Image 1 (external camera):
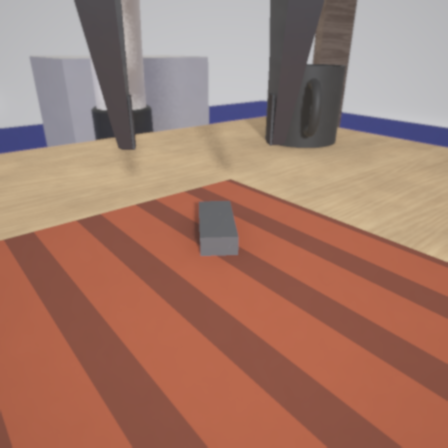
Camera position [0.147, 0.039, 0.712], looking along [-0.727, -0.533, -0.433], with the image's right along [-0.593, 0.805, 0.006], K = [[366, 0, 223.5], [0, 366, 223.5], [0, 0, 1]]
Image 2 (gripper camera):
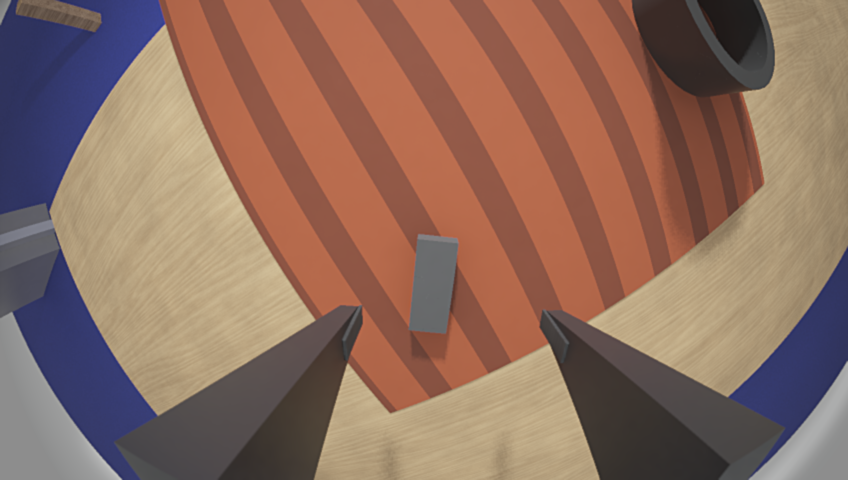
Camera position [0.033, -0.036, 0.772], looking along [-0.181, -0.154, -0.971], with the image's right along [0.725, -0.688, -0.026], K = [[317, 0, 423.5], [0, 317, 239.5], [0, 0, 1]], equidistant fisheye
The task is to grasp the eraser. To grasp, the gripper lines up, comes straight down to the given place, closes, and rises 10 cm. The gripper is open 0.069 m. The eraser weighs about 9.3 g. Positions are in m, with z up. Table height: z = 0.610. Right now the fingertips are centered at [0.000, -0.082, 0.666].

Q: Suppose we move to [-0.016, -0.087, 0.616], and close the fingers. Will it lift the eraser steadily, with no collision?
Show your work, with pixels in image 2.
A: Open fingertips: [367, 296] and [494, 300]
Their height above the table: 0.006 m
Way in: clear.
The fingers overlap it by 0.005 m from their tips.
Width at the pads: 0.020 m
Once gripped, the pads press on it head-on.
Weight: about 9.3 g
Center of mass: [432, 285], 0.008 m horizontally from the middle of where it's gripped
The pads can hold that.
Answer: Yes
